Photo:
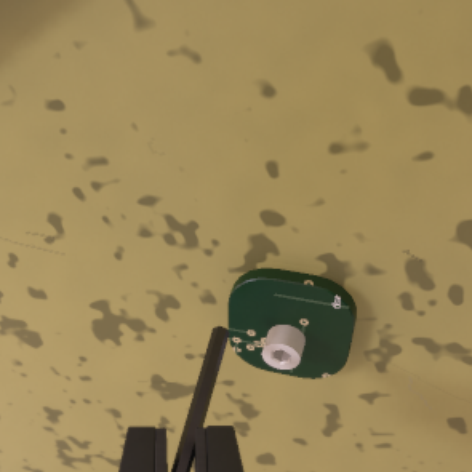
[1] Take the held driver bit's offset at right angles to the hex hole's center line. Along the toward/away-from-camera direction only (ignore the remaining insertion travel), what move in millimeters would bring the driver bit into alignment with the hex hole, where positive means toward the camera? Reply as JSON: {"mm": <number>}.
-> {"mm": -4.1}
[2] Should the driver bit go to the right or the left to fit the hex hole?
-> It should go to the right.
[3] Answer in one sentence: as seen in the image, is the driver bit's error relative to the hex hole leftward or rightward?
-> Its error is leftward.
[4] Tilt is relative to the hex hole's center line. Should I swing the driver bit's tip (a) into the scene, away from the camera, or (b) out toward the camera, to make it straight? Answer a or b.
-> a
